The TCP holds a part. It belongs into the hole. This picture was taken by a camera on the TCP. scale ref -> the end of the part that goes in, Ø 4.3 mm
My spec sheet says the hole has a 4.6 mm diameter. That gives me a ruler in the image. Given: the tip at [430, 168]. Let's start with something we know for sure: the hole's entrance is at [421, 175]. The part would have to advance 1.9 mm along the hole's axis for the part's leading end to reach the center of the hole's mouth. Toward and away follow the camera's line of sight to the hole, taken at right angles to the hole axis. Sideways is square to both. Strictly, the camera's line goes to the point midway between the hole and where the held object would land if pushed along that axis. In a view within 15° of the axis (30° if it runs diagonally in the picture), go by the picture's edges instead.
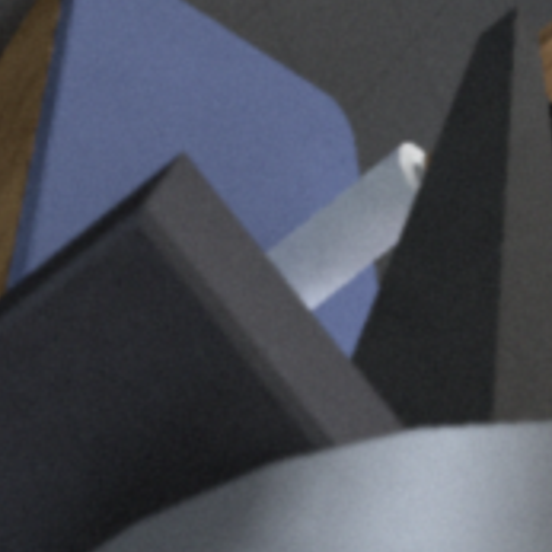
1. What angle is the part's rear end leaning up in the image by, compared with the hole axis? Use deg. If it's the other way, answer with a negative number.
0
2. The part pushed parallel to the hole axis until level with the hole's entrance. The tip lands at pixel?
[421, 175]
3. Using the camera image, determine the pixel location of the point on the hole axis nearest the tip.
[430, 168]
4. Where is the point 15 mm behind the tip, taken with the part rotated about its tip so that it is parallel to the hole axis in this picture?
[499, 113]
